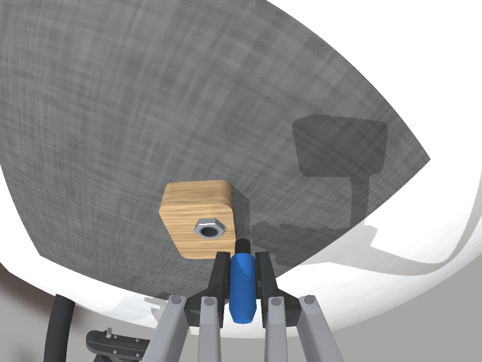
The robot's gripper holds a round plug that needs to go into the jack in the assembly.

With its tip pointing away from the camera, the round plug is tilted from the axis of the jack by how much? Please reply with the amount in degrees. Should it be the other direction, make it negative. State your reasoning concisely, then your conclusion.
If it were straight, the round plug would be seen about 59° from end-on
It's seen about 53° from end-on
Its back end leans 59 - 53 = 6° toward the camera, so its tip points away from the camera
So: 6

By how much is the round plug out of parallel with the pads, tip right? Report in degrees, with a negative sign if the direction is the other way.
0

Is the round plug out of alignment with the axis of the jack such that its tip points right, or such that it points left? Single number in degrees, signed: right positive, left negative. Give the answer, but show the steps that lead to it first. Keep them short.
Tip at (242, 241)
50 mm back along its center line: (242, 315)
If it were straight, that would be at (246, 318)
The difference has a component of 4.6 px left
At about 1.91 px/mm, that's 4.6 / 1.91 = 2.4 mm
Its back end leans asin(2.4 / 50) = 3° that way, so its tip points right
So: 3

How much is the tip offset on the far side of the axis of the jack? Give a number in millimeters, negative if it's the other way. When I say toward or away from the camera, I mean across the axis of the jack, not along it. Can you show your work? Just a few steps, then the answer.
Tip at (242, 241), jack at (209, 232)
Gap along the axis ≈ 3.5 mm
Pushed straight in, it lands at (242, 237)
Its miss has a component of 4.6 px away from the camera
Scale that way ≈ 0.84 px/mm
Offset = 4.6 / 0.84 = 5.5 mm
So: 5.5

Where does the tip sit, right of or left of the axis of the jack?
right

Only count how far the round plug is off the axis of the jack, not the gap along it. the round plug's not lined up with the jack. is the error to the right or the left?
to the right
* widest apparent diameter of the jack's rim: 16 px
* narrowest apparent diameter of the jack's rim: 9 px
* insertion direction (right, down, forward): [-0.04, -0.68, 0.73]
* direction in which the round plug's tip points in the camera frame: [0.00, -0.59, 0.81]
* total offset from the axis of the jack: 22.2 mm
